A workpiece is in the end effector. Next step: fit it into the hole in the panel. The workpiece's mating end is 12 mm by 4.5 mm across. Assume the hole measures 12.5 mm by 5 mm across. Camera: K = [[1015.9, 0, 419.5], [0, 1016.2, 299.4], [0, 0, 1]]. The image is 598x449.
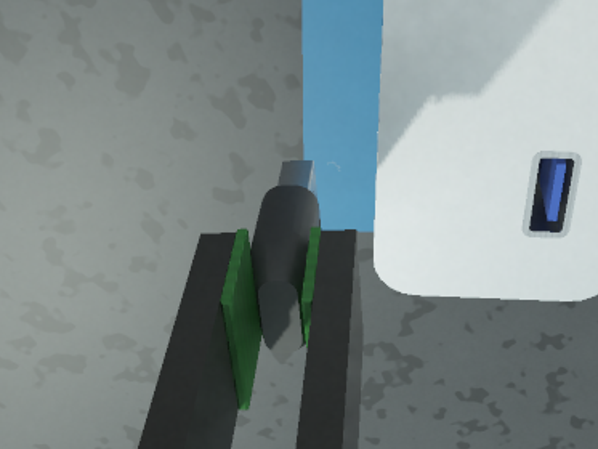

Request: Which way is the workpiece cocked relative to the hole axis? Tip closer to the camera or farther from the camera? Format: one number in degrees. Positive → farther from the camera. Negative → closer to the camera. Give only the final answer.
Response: 4

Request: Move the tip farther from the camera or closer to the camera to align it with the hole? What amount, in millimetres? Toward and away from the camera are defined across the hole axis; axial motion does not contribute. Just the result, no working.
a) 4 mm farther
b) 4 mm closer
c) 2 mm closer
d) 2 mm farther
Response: d

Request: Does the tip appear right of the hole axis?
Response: no

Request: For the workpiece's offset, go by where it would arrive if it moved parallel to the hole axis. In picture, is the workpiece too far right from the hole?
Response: No

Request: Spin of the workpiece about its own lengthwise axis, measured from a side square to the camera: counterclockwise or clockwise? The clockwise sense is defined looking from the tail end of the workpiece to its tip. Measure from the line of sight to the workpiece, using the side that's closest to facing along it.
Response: counterclockwise

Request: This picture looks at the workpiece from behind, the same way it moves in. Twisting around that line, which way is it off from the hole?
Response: Counterclockwise.
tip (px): (301, 197)
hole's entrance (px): (551, 195)
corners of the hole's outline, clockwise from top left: (539, 157), (575, 158), (562, 232), (528, 231)
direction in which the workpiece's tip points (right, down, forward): [-0.01, -0.55, 0.83]

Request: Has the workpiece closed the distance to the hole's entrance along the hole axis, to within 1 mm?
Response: yes
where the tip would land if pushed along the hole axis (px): (302, 195)
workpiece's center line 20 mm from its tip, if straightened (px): (289, 280)
